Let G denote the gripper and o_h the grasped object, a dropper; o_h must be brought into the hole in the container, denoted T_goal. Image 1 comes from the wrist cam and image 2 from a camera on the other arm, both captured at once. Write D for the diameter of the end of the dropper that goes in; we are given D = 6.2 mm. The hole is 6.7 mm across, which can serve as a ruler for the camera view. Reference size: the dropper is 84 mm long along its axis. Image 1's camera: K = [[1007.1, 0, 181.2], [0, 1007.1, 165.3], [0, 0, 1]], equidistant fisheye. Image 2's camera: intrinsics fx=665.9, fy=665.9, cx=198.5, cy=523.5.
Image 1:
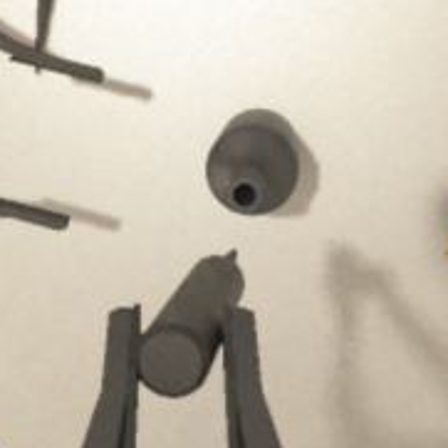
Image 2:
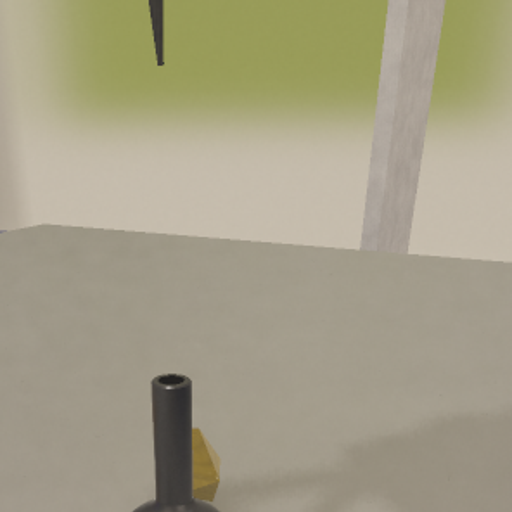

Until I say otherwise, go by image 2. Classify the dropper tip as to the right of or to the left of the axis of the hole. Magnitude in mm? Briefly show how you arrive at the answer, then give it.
Tip at [160, 65], hole at [171, 380]
Gap along the axis ≈ 64.5 mm
Pushed straight in, it lands at [169, 378]
Its miss has a component of 1.3 px to the left
Scale that way ≈ 4.01 px/mm
Offset = 1.3 / 4.01 = 0.3 mm
So: 0.3 mm left

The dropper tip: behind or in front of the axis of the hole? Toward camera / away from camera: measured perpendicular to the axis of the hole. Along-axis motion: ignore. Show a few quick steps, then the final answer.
Tip at [160, 65], hole at [171, 380]
Gap along the axis ≈ 64.5 mm
Pushed straight in, it lands at [169, 378]
Its miss has a component of 2.0 px away from the viewer
Scale that way ≈ 1.37 px/mm
Offset = 2.0 / 1.37 = 1.5 mm
So: behind
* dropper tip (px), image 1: [234, 251]
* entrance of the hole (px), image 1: [244, 195]
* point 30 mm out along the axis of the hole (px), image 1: [237, 217]
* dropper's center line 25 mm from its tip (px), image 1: [221, 274]
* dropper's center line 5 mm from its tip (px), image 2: [158, 34]
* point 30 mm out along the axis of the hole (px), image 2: [167, 251]
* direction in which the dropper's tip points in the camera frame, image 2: [0.06, 0.82, 0.57]
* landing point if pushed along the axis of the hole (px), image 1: [250, 195]
